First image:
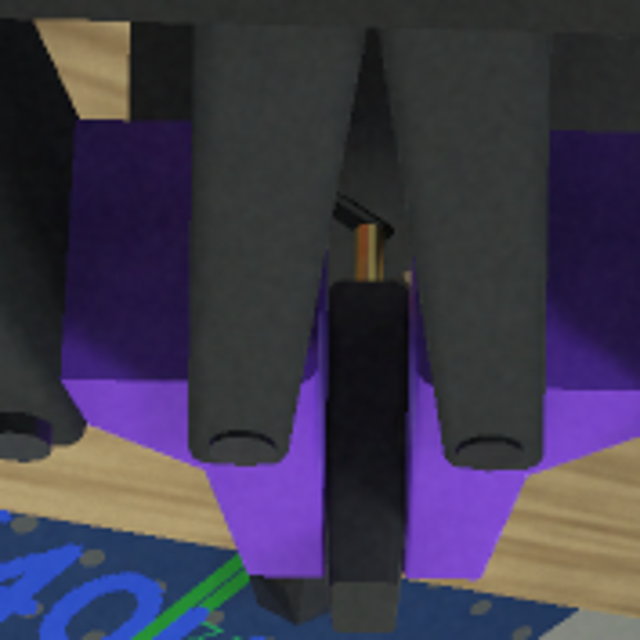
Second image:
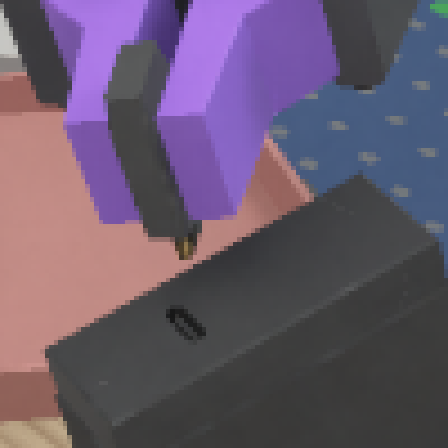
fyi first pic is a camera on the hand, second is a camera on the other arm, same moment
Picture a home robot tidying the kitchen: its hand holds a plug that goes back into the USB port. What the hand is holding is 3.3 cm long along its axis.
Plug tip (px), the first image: (369, 248)
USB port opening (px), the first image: (356, 218)
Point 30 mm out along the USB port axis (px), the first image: (364, 519)
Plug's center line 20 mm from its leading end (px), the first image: (366, 464)
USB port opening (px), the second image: (185, 323)
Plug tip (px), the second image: (190, 240)
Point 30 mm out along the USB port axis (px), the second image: (139, 166)
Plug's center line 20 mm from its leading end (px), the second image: (154, 139)
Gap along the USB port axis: 9 mm
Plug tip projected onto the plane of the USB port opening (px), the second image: (202, 284)
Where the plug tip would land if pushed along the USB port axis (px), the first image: (366, 161)
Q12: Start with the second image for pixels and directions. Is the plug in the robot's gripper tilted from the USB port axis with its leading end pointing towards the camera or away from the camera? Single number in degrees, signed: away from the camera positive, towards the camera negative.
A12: 1
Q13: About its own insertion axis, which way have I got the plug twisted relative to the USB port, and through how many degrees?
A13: Clockwise, through 42 degrees.
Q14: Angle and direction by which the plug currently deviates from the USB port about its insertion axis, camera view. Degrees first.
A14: 42° clockwise
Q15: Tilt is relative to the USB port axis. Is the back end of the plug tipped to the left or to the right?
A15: left
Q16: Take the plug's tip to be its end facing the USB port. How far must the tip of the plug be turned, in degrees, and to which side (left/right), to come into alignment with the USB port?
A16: 3 degrees, left
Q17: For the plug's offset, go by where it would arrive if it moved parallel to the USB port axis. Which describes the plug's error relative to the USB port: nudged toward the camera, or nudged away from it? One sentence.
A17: It's nudged away from the camera.
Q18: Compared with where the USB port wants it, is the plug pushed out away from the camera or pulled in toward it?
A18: Pushed out
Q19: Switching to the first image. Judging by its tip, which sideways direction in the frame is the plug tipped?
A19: Right
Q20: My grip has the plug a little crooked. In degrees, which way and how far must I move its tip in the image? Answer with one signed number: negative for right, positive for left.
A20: 2°
